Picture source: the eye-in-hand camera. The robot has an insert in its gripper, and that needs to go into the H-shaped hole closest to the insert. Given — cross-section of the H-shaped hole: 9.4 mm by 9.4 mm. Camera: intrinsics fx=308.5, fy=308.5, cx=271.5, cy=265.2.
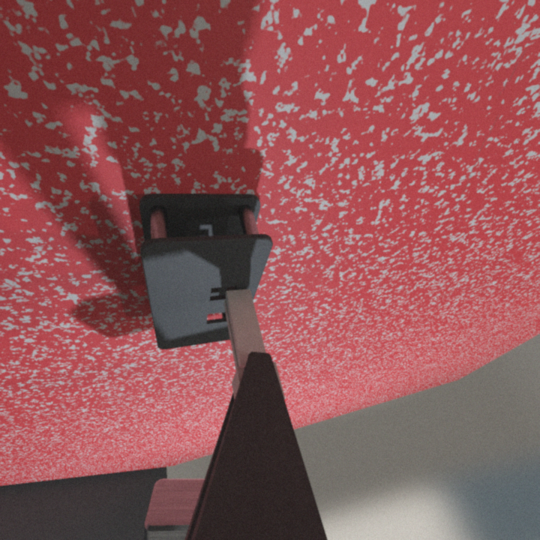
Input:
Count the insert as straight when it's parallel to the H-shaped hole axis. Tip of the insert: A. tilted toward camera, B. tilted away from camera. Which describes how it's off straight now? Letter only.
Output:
B
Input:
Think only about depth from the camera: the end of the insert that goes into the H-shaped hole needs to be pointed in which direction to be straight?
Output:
Toward the camera
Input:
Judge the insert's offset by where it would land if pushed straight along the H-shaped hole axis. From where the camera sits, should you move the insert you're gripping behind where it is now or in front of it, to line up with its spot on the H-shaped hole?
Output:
In front
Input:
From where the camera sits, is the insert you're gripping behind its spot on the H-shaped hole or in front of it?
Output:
Behind
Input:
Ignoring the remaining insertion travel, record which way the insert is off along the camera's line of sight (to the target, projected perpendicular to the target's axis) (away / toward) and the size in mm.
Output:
Away, 1.8 mm
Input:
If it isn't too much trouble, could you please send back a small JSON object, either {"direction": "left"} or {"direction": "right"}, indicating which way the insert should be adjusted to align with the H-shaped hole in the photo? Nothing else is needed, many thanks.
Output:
{"direction": "left"}
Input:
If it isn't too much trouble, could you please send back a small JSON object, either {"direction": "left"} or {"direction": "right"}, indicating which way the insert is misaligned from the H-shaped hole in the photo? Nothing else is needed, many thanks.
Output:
{"direction": "right"}
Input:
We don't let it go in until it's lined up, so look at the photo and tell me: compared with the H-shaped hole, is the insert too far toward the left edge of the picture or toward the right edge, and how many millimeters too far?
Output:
Toward the right edge, 4.7 mm
